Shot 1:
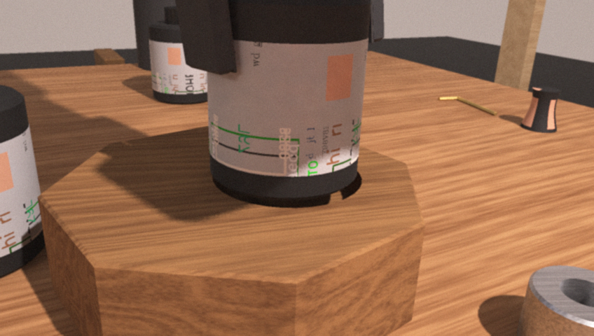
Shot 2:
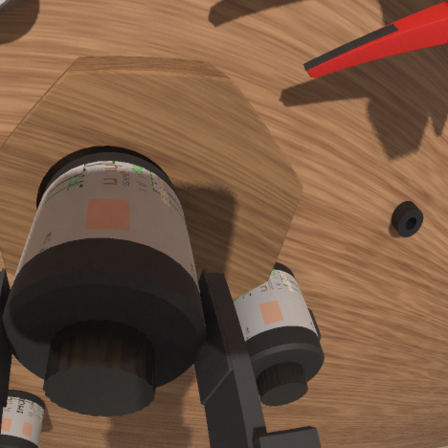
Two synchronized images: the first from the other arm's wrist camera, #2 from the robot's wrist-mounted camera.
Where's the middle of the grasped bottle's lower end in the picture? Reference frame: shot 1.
(283, 172)
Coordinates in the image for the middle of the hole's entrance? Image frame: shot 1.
(287, 175)
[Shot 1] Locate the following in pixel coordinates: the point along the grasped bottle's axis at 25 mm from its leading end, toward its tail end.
(285, 104)
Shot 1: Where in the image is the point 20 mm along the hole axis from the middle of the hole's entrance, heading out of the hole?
(289, 122)
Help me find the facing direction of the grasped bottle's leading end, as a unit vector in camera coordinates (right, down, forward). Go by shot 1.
[-0.03, 0.93, 0.37]
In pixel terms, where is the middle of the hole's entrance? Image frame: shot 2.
(106, 211)
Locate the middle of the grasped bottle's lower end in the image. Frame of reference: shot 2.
(111, 213)
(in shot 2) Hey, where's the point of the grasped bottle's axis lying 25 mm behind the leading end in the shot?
(108, 257)
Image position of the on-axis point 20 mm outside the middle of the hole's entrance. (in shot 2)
(104, 243)
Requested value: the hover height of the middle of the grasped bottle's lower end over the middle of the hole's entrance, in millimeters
2 mm
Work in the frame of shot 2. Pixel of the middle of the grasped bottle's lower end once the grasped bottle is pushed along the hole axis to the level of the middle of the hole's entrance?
(111, 211)
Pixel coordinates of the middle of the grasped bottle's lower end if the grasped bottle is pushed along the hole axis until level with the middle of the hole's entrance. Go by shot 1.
(283, 176)
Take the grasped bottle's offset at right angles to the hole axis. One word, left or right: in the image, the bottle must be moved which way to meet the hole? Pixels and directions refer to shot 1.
right
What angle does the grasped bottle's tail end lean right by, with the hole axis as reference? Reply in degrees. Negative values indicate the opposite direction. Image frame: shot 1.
0
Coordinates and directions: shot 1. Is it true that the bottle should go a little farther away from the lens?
Yes
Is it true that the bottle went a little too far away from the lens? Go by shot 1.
No
